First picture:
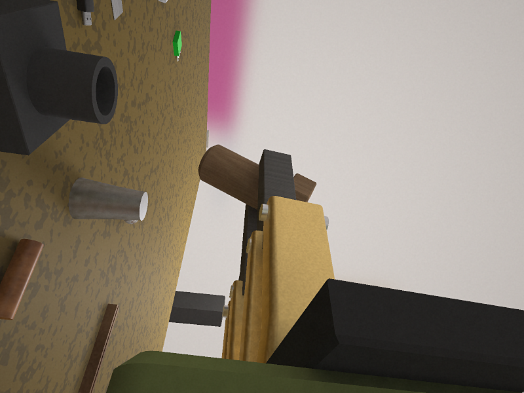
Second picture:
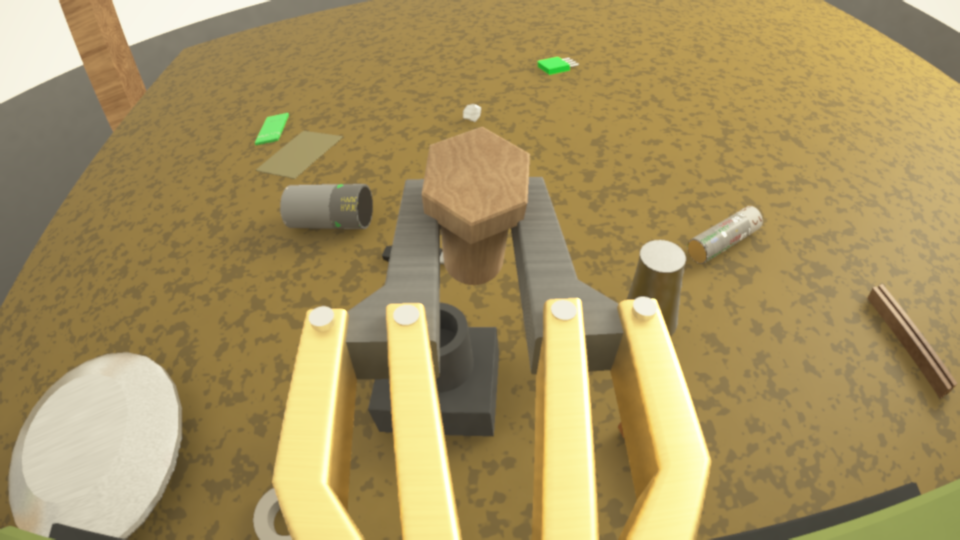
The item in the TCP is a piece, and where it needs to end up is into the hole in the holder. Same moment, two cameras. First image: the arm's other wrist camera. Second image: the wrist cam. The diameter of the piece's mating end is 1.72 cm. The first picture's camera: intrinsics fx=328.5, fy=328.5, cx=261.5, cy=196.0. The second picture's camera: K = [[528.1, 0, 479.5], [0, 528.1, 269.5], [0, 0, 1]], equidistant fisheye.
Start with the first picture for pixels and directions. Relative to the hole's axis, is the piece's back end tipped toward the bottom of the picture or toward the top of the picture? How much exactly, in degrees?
Down, 17°

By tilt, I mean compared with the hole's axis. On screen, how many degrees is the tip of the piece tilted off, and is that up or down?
17°, up

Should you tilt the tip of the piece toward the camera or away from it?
toward

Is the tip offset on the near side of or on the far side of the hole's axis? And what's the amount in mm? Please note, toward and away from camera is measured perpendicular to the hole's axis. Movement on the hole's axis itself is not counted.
Far side, 1.0 mm
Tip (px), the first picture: (206,160)
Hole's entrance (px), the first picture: (106,91)
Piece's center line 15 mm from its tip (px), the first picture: (236,176)
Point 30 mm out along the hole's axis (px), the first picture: (180,103)
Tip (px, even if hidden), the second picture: (473,259)
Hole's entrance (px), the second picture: (431,328)
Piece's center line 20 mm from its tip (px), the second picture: (474,228)
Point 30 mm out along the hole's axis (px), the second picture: (417,270)
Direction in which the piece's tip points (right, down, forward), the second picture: [-0.03, 0.38, 0.92]
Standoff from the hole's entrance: 43.2 mm
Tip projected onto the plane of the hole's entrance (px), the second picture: (485,349)
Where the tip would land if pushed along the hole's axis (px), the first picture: (103,146)

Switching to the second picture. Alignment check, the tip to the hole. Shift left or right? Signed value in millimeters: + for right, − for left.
-17.3

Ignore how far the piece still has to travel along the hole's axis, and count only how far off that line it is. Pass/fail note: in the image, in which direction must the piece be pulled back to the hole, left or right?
Left
